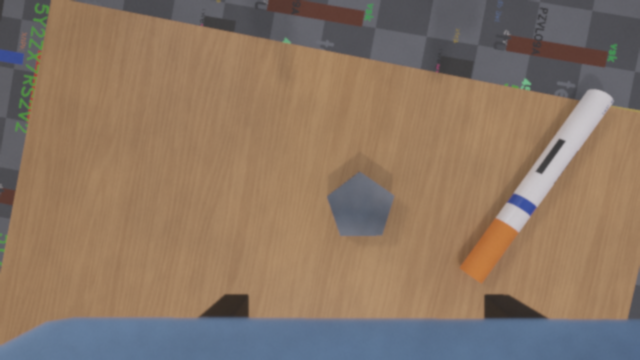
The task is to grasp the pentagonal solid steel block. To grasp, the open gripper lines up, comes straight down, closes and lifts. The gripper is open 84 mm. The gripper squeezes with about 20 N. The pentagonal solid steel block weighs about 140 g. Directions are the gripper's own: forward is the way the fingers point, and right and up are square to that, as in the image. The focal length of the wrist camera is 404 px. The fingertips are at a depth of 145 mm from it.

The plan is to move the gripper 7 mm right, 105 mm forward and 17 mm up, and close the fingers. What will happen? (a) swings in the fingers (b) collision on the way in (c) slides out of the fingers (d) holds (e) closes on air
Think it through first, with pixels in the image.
Open fingertips: [296, 227] and [432, 227]
Their height above the table: 22 mm
Way in: clear.
Between the pads: nothing. They close 7 mm short of it.
Answer: e

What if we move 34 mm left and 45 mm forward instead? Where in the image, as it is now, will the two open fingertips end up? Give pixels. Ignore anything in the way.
[197, 280] and [374, 280]

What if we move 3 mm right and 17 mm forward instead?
[265, 299] and [476, 300]

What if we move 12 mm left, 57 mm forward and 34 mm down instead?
[250, 340] and [418, 341]

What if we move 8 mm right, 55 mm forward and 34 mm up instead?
[287, 207] and [458, 206]

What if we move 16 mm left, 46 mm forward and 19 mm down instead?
[237, 318] and [414, 319]
